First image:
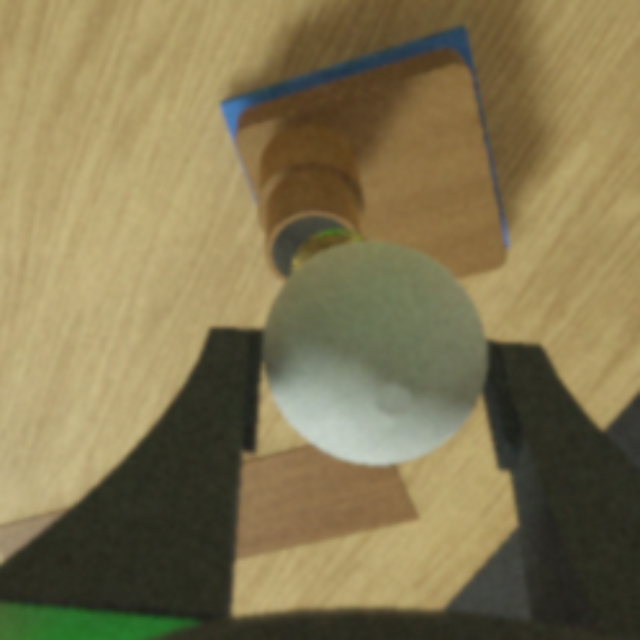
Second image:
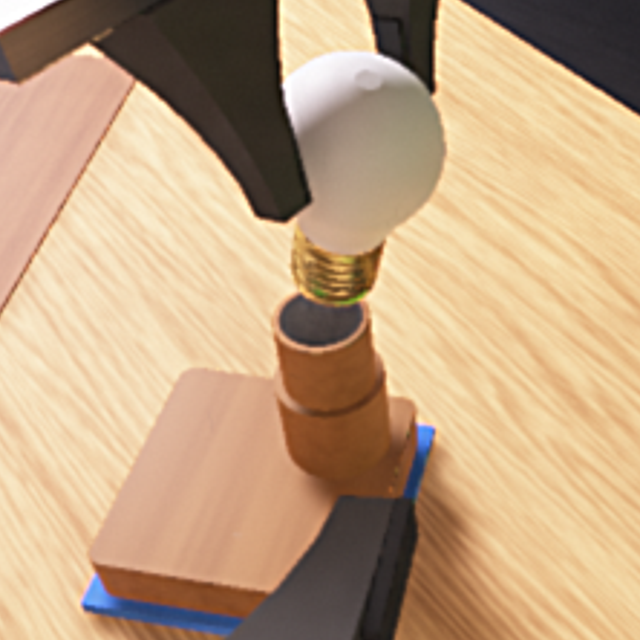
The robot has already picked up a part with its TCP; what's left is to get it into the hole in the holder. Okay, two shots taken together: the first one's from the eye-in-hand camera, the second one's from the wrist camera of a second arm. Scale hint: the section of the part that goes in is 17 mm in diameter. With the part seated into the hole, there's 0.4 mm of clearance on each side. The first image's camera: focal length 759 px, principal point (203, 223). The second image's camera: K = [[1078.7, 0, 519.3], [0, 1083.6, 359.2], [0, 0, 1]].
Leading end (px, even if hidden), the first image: (336, 271)
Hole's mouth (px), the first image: (314, 252)
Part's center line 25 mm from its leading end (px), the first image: (358, 321)
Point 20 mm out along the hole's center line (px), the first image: (318, 309)
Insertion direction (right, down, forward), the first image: [0.08, -0.50, 0.86]
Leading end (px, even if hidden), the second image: (333, 272)
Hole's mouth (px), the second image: (321, 317)
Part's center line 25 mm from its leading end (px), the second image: (348, 188)
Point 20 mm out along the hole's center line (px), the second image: (310, 244)
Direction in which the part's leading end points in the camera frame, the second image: [-0.25, 0.52, 0.81]
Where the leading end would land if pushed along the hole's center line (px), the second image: (342, 338)
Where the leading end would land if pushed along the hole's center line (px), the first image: (330, 222)
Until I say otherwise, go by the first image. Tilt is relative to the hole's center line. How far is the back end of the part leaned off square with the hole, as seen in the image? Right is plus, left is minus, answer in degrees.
5°
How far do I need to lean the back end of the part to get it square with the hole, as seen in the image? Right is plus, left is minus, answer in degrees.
-5°
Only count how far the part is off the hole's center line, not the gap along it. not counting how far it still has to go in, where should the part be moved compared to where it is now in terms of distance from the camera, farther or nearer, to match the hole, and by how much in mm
farther, 6.9 mm
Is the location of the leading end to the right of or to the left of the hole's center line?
Right
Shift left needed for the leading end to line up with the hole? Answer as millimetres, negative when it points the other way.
3.9
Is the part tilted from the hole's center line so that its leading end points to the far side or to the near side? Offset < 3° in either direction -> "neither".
Far side
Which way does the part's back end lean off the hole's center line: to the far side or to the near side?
Near side
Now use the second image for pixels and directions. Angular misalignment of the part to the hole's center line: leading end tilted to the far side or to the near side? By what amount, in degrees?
13° to the far side
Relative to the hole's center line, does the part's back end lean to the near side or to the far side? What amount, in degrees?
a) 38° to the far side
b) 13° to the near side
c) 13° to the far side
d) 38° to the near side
b
